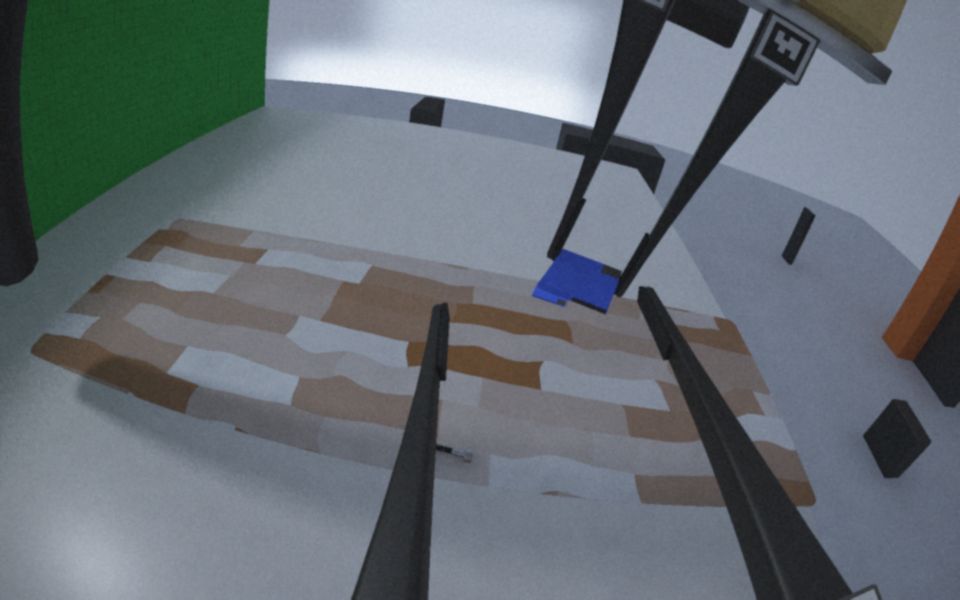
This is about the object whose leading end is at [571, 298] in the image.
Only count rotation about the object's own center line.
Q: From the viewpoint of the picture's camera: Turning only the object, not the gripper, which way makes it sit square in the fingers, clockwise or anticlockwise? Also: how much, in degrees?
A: 9.0° clockwise

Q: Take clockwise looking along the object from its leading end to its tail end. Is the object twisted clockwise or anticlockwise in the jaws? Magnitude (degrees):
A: 9.0° anticlockwise

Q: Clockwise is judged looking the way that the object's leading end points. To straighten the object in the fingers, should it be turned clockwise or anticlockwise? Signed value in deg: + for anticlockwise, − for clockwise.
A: 9.0

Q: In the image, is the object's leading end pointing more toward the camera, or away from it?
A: Toward

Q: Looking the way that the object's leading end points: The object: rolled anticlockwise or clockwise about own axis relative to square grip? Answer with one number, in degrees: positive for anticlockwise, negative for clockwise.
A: -9.0
